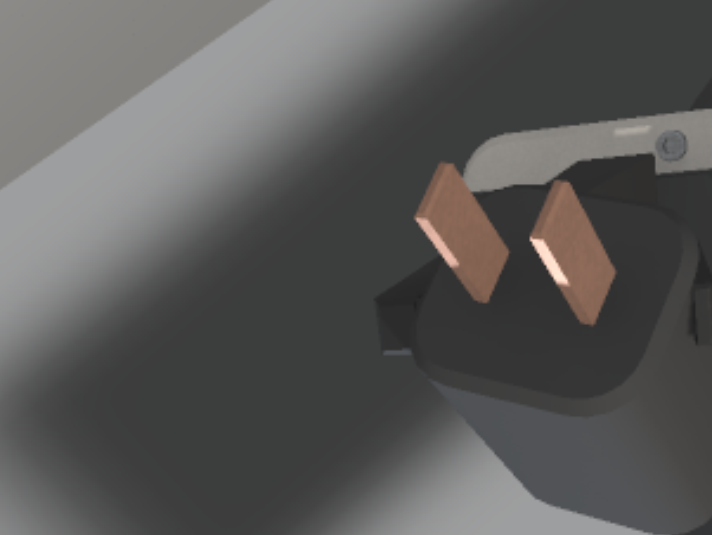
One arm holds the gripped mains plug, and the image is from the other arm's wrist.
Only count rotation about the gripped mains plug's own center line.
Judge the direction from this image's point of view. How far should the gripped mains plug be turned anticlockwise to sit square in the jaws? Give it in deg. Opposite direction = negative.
11

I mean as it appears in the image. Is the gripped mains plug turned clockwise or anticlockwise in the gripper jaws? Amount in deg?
clockwise, 11°
